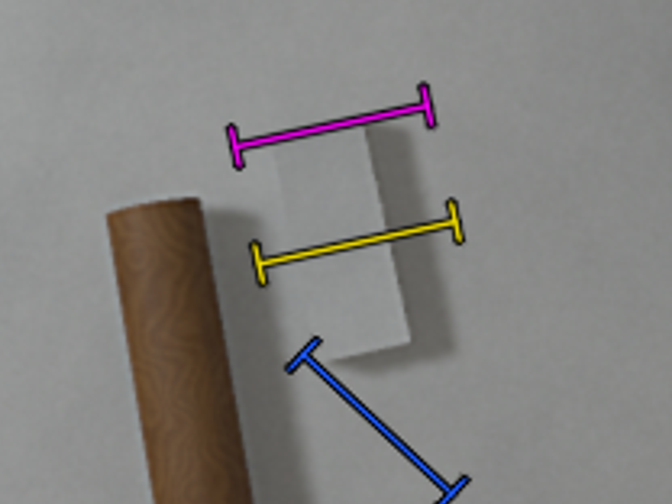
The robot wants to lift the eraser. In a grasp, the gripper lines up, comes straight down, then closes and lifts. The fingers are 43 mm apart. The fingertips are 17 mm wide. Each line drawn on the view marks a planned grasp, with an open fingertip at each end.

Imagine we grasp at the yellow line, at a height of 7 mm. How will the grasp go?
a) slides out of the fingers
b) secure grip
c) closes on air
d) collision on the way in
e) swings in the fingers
b
